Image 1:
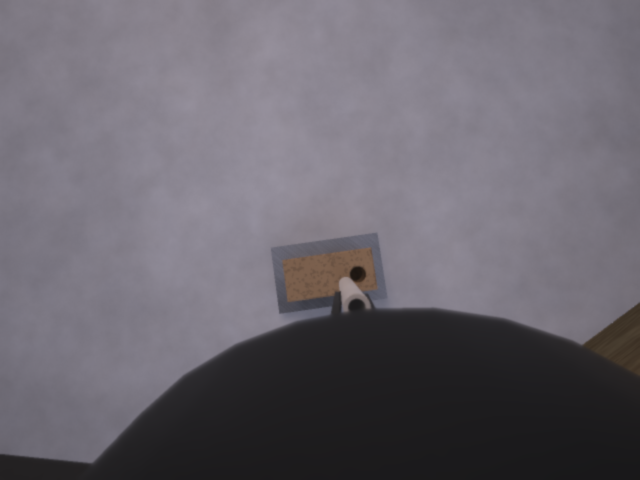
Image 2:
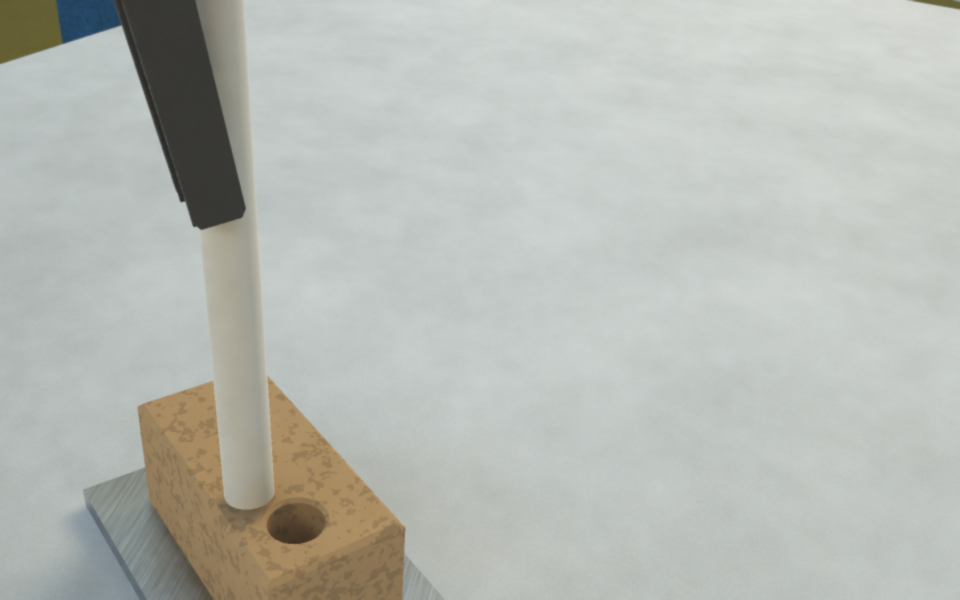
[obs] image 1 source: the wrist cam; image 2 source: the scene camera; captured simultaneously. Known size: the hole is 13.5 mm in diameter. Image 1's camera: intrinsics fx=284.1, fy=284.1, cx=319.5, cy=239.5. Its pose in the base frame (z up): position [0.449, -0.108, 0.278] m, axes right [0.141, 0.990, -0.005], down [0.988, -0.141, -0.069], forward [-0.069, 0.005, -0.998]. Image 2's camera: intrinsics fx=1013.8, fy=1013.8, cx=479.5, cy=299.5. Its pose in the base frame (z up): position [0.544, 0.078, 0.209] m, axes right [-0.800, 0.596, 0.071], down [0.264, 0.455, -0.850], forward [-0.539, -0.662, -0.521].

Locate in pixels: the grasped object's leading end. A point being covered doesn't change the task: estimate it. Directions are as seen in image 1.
(345, 284)

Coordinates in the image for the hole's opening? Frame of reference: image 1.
(358, 274)

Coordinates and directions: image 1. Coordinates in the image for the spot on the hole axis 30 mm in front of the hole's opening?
(363, 276)

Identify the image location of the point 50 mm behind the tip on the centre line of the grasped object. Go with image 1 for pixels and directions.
(348, 290)

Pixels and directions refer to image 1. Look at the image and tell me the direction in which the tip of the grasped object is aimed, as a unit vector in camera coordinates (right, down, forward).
[0.05, 0.07, 1.00]

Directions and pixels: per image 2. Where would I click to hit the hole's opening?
(296, 520)

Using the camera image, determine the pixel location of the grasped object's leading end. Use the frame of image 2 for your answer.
(249, 493)

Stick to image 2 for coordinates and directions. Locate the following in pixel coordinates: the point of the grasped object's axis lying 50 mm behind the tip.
(235, 308)

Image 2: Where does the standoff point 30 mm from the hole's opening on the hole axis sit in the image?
(292, 417)

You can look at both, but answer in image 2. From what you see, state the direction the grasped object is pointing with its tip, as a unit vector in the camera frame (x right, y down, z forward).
[-0.05, 0.87, 0.49]

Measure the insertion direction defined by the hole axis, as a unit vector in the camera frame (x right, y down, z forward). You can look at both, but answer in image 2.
[-0.07, 0.85, 0.52]

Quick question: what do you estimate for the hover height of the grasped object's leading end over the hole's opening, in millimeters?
2.5 mm

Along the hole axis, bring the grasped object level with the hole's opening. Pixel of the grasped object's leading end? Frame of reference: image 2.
(250, 501)

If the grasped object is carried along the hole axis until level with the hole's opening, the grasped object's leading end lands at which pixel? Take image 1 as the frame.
(345, 283)

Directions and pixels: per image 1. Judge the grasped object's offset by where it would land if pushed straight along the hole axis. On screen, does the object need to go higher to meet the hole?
Yes

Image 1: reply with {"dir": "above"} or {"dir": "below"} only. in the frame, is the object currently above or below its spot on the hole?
{"dir": "below"}

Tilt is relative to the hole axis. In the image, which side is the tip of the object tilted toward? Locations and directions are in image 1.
Right

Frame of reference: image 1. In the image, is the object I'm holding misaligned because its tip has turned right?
Yes
